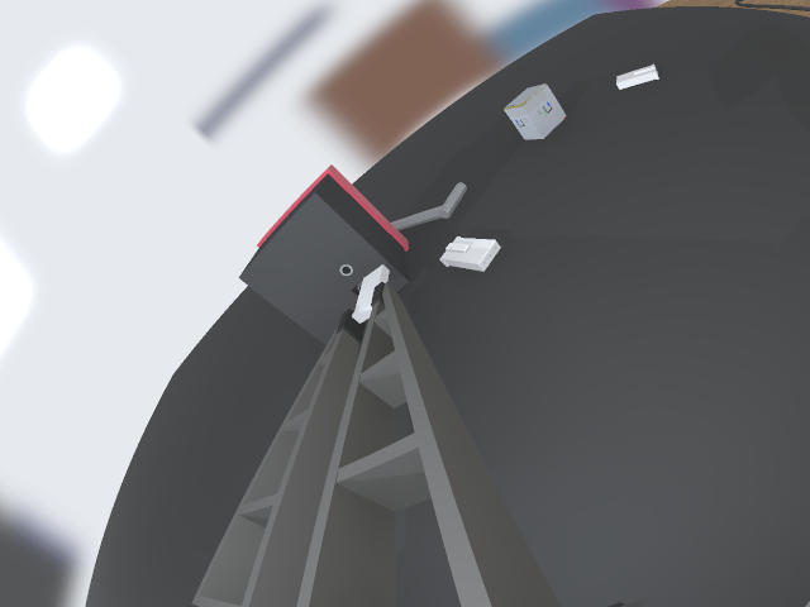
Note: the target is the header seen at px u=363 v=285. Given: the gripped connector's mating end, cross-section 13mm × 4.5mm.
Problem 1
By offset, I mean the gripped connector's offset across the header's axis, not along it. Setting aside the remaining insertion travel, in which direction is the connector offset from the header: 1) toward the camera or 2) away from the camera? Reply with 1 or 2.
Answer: 1

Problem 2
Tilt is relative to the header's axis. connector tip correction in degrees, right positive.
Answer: -7

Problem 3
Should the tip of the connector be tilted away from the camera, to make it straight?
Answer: Yes

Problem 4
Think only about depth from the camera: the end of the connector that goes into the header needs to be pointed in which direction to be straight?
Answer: Away from the camera

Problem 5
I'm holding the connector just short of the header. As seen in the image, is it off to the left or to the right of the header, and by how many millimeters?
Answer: To the right, 5.8 mm
